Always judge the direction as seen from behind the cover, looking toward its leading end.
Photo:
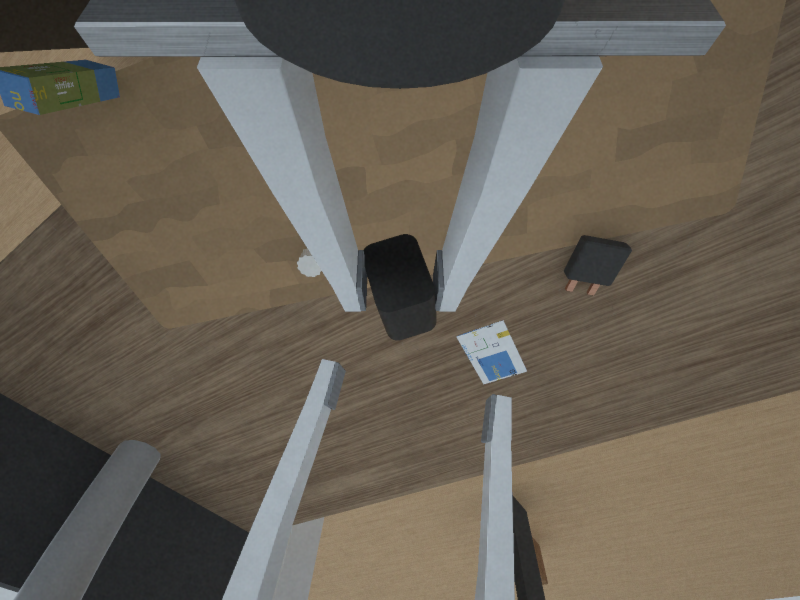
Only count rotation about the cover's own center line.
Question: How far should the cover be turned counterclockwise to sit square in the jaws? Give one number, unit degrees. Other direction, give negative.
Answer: -16
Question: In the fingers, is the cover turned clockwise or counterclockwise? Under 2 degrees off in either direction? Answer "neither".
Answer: counterclockwise
